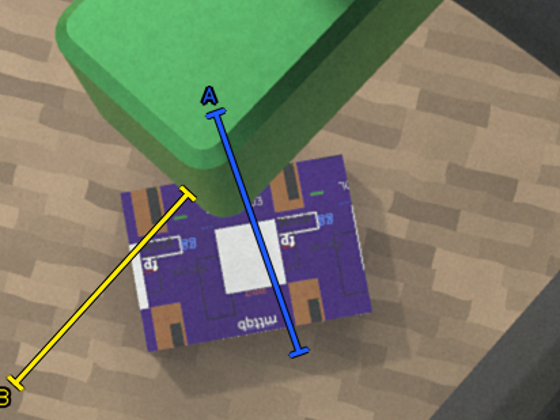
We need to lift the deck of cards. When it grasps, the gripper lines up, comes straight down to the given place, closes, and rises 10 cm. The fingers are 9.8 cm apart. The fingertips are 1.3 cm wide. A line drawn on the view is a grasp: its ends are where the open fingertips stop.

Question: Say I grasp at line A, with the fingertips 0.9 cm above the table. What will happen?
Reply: It's held firmly, and lifts cleanly.
